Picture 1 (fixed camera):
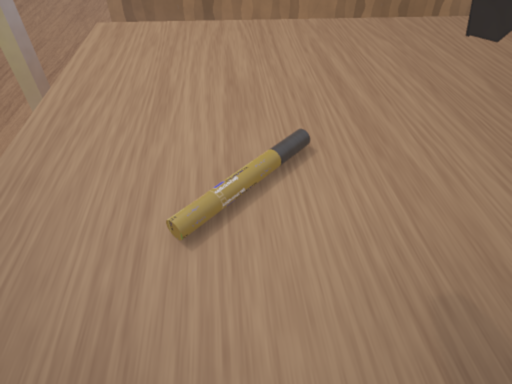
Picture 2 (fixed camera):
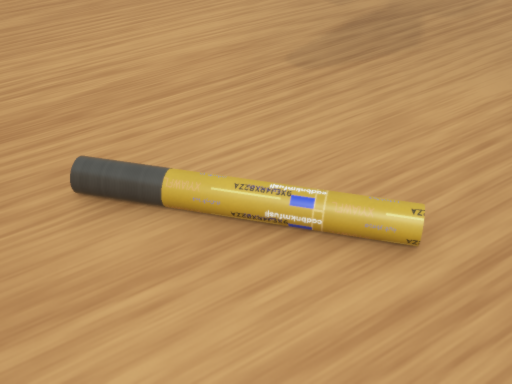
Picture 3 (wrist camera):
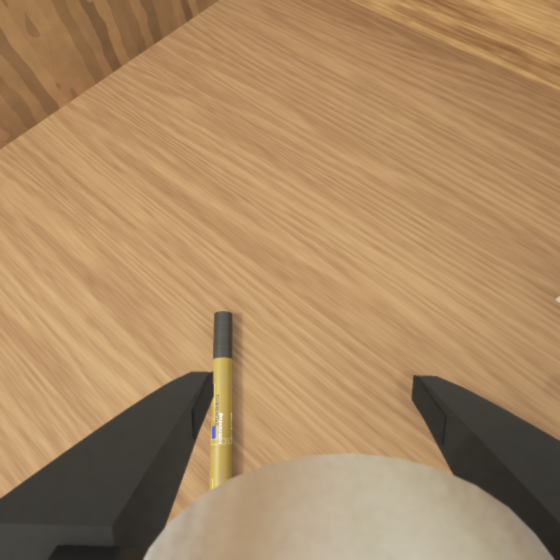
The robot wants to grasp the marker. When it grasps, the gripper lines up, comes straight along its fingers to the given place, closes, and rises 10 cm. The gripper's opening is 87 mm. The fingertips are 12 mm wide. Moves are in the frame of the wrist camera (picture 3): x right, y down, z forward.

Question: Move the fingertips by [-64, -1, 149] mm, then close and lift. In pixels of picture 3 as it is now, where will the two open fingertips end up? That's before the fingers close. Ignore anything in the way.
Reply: [172, 331] and [272, 333]

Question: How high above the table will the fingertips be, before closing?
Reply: 8 mm

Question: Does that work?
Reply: Yes

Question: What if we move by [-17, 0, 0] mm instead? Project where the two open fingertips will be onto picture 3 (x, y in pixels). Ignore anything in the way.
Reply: [176, 383] and [374, 387]

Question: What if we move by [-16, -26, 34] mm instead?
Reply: [195, 317] and [357, 319]

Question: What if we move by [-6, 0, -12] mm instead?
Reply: [192, 391] and [406, 396]

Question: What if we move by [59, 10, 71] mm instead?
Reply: [326, 366] and [463, 368]
